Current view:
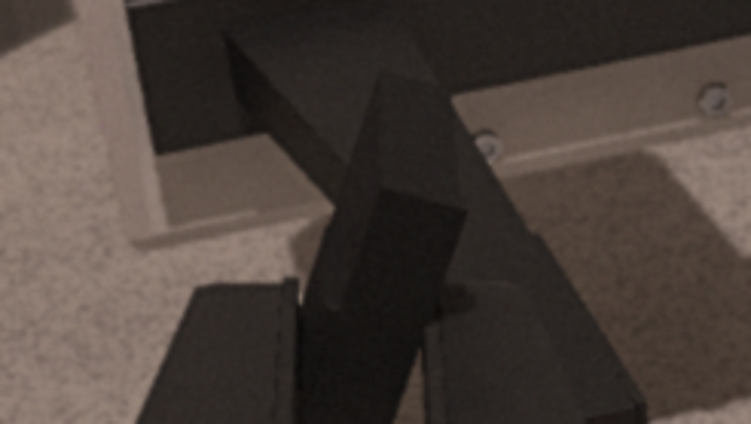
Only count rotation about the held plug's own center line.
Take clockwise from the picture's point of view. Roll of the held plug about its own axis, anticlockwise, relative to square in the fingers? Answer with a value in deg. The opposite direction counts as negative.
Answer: -16.6
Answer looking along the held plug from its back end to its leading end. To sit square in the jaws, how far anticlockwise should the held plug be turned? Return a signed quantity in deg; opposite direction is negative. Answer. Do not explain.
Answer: 16.6
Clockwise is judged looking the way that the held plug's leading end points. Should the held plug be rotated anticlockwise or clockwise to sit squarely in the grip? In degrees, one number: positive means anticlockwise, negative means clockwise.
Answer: 16.6
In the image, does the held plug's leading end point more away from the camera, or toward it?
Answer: away
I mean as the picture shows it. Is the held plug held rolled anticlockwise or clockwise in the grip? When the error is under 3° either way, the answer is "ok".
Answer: clockwise
